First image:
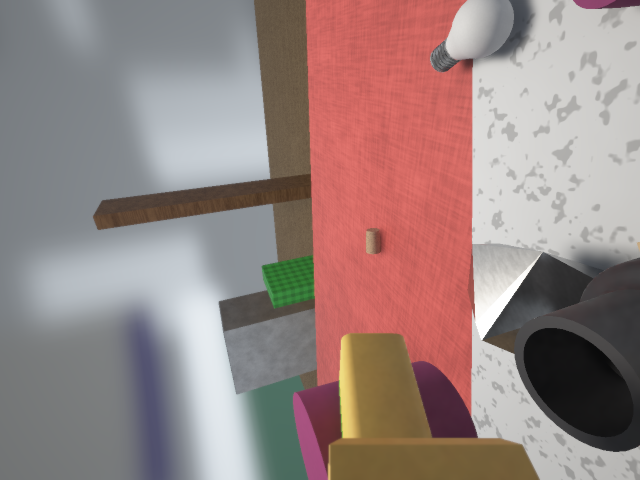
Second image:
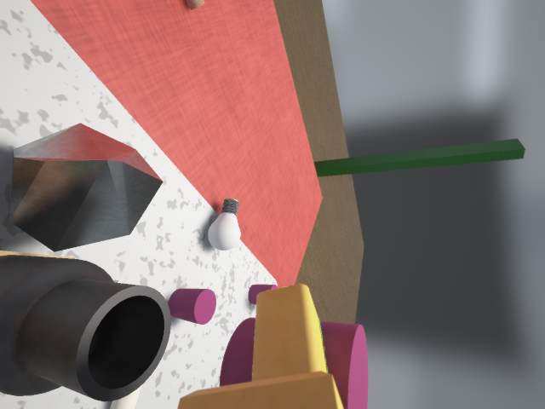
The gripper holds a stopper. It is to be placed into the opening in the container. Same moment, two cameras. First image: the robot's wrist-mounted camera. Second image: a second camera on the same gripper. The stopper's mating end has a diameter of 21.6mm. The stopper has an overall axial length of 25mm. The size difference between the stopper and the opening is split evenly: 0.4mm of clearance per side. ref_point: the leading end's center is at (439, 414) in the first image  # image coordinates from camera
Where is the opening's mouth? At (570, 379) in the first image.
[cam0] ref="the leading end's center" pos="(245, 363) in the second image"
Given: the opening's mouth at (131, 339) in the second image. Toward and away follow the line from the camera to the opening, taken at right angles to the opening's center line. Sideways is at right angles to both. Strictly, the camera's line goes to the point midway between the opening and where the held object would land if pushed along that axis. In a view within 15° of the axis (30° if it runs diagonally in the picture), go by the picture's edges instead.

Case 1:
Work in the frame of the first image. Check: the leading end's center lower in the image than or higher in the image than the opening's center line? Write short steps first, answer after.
Leading end at (439, 414), opening at (570, 379)
Gap along the axis ≈ 33.1 mm
Pushed straight in, it lands at (566, 362)
Its miss has a component of 18.0 px toward the top of the picture
Scale that way ≈ 5.74 px/mm
Offset = 18.0 / 5.74 = 3.1 mm
=> Higher

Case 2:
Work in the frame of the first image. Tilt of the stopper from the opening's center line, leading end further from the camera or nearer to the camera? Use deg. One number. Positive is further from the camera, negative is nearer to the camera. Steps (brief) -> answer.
Leading end at (439, 414)
20 mm back along its center line: (340, 455)
If it were straight, that would be at (340, 455)
The difference has a component of 0.0 px nearer to the camera
At about 1.24 px/mm, that's 0.0 / 1.24 = 0.0 mm
Its rear end leans asin(0.0 / 20) = 0° that way
=> 0
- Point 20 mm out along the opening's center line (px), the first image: (498, 410)
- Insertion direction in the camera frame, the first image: [0.94, -0.18, 0.30]
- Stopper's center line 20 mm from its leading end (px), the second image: (334, 384)
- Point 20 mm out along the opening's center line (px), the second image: (189, 353)
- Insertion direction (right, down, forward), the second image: [-0.90, 0.04, 0.44]
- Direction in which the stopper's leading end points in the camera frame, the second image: [-0.90, 0.04, 0.44]
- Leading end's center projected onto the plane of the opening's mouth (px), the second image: (142, 339)
